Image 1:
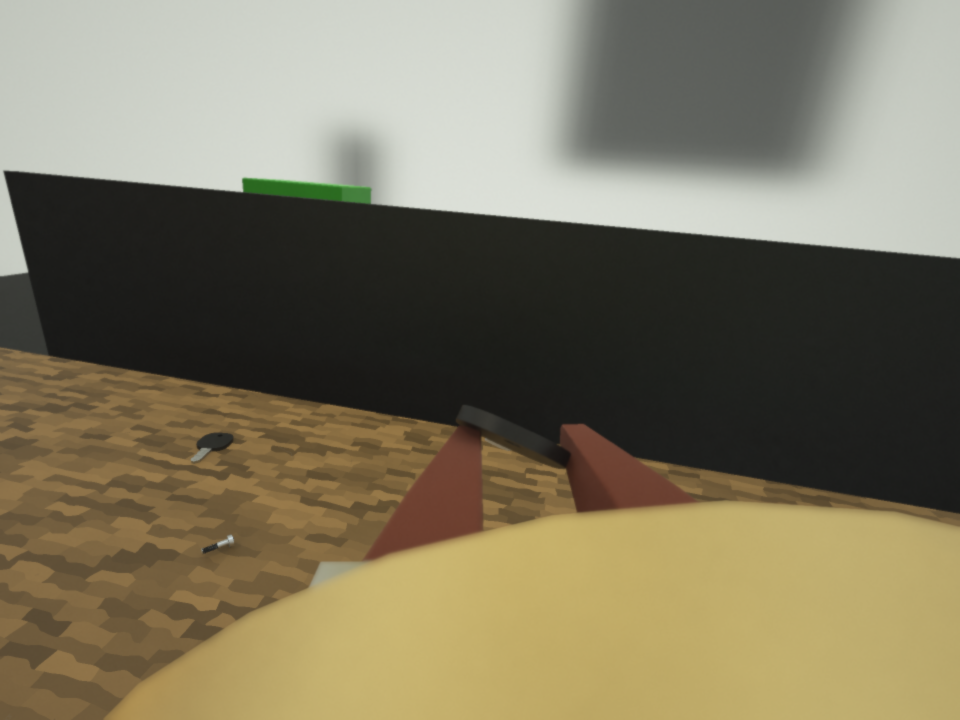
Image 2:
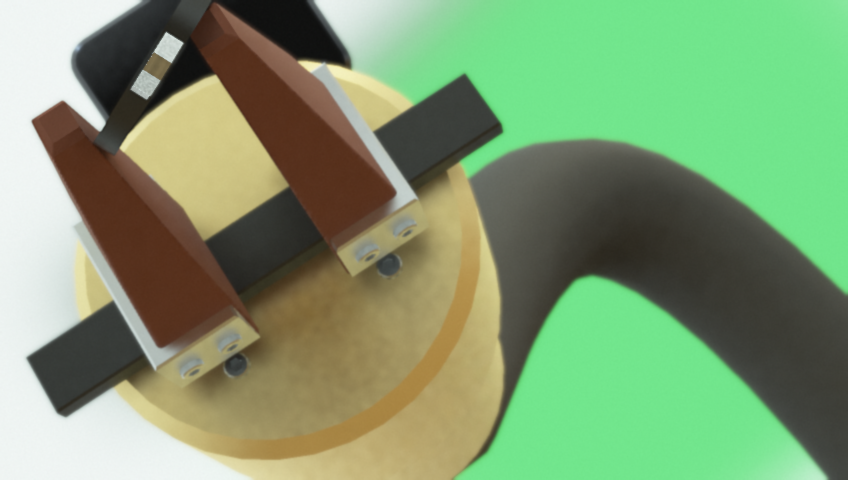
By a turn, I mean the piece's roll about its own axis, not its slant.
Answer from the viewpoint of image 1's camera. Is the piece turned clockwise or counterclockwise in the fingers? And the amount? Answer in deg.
clockwise, 25°

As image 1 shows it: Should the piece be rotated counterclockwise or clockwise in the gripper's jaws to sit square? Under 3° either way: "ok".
counterclockwise

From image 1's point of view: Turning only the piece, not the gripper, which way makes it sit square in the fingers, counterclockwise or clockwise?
counterclockwise

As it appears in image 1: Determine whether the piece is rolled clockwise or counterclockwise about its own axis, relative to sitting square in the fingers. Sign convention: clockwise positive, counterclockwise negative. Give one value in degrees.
25
